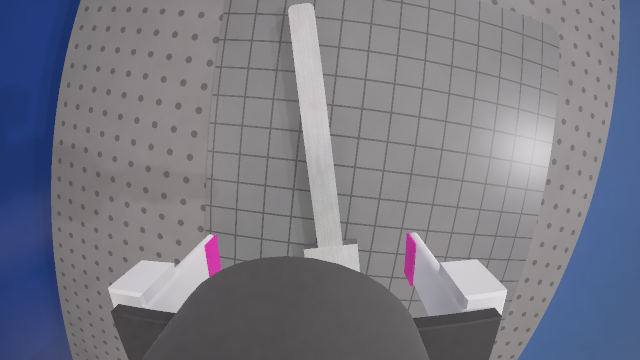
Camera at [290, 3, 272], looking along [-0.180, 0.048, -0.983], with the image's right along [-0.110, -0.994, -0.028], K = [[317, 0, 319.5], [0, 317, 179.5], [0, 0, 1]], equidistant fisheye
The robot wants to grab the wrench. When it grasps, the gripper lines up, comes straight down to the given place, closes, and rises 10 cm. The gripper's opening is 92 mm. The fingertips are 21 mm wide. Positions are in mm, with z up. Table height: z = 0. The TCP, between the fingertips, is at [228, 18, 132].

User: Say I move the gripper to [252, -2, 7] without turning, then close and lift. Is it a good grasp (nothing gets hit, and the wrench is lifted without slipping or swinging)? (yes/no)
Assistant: yes

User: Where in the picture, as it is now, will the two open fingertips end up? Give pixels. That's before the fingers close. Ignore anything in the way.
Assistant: [285, 166] and [392, 164]

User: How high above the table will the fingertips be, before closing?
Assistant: 7 mm

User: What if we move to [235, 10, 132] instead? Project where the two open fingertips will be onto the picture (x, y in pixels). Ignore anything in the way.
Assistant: [232, 240] and [421, 237]

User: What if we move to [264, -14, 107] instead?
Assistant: [278, 168] and [447, 165]
